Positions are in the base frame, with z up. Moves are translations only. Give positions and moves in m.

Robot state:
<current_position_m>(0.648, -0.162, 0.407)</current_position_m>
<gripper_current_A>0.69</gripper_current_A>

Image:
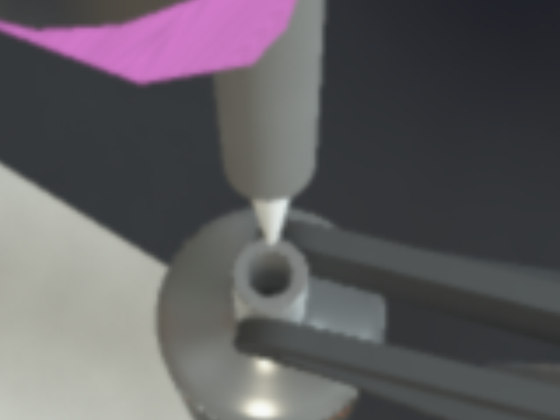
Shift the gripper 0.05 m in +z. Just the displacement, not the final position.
(0.000, 0.000, 0.050)
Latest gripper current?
0.69 A
